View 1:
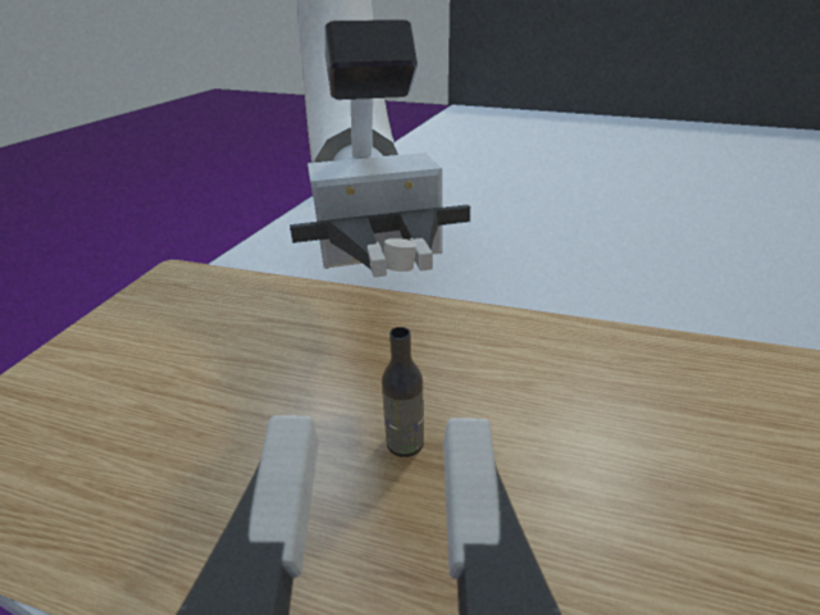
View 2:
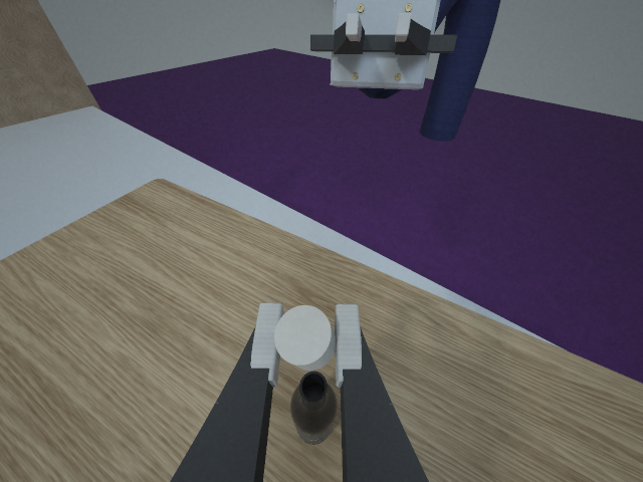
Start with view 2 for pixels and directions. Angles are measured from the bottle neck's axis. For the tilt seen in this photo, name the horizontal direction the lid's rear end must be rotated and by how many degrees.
Right, 10°

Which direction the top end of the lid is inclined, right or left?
It is inclined to the left.

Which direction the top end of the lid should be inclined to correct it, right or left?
It should be inclined to the right.

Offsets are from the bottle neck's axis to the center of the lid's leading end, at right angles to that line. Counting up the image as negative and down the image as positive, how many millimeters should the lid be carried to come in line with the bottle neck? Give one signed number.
+1.6 mm

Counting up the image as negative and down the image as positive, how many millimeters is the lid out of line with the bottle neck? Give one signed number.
-1.6 mm

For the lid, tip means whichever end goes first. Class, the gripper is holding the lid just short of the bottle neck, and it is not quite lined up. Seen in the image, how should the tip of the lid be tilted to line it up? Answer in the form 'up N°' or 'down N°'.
down 11°

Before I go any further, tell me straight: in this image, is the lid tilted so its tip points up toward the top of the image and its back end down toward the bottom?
Yes

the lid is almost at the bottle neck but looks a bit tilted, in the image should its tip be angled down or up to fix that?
its tip should be angled down.
